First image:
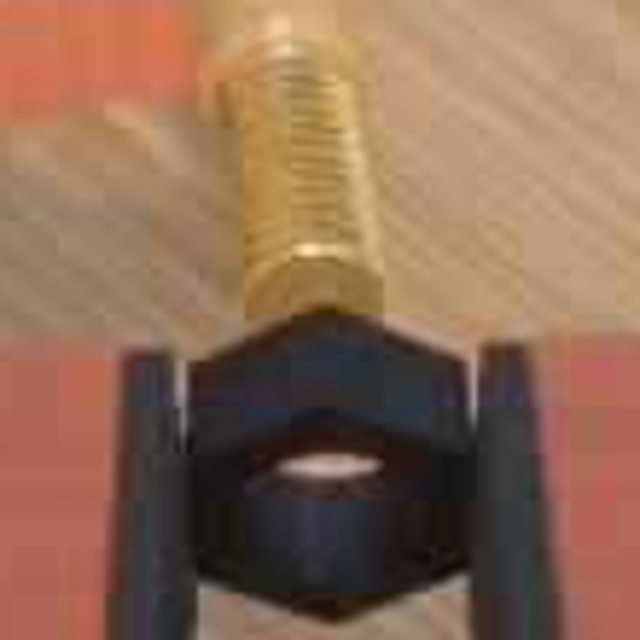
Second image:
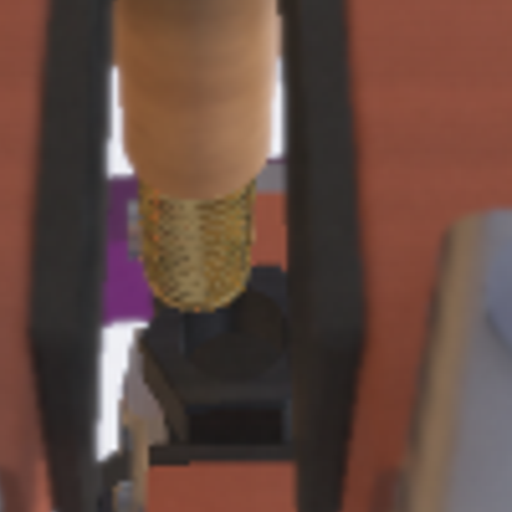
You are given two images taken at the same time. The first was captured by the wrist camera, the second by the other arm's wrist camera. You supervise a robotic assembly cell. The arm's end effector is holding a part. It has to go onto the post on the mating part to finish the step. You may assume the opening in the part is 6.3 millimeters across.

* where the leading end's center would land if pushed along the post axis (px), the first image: (307, 265)
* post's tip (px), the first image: (314, 306)

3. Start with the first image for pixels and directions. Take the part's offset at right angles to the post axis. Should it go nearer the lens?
No

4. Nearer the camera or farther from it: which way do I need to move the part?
Farther from it.
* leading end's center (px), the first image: (328, 415)
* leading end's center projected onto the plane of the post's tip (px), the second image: (236, 268)
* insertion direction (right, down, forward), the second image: [0.00, -0.58, -0.82]
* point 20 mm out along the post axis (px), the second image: (196, 417)

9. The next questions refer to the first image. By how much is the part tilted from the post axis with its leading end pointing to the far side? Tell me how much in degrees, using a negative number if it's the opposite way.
3
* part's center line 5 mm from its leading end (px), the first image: (330, 519)
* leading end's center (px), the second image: (233, 332)
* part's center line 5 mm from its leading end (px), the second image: (236, 377)
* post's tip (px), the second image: (196, 264)
